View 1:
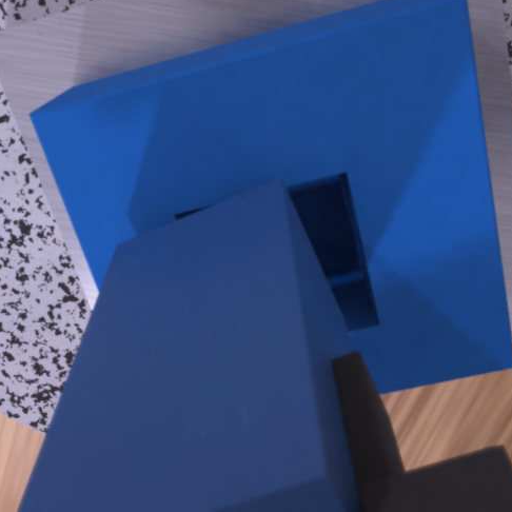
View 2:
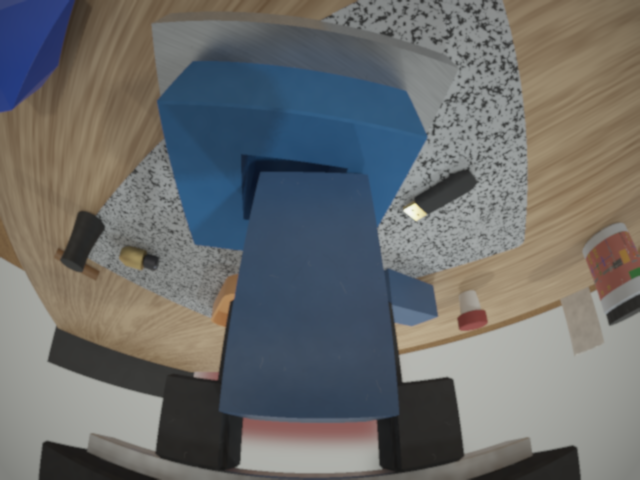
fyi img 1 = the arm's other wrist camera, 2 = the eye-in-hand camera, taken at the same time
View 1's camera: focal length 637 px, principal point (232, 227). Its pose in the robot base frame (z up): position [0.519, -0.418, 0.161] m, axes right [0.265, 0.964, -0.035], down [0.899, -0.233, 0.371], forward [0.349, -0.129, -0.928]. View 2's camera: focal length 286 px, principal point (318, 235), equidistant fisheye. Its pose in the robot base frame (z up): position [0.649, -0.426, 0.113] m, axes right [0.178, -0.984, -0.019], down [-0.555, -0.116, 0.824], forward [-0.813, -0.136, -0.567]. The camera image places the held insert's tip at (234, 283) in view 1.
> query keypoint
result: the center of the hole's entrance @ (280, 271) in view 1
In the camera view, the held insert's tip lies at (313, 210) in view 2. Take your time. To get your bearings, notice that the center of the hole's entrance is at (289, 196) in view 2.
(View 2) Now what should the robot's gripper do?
Tilt the held insert's tail end 5° further from the camera, pivoting on its tip. Turn it 9° clockwise, as seen from its tail end. Move the held insert 0.0089 m to the left and 0.0022 m nearer to the camera. Then push it straight in.
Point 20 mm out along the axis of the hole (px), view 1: (284, 322)
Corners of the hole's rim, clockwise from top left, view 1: (174, 214), (346, 171), (380, 325), (221, 359)
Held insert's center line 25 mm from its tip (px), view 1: (232, 364)
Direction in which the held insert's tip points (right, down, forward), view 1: [0.01, -0.44, 0.90]
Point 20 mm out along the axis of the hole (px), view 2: (284, 244)
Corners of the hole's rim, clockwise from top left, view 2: (240, 154), (348, 168), (326, 229), (243, 219)
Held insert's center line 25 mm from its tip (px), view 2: (311, 270)
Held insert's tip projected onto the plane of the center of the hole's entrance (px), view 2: (313, 202)
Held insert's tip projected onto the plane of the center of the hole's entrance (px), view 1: (234, 275)
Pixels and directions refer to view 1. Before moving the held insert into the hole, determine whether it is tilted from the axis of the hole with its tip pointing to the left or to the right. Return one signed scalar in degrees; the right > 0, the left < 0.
-1
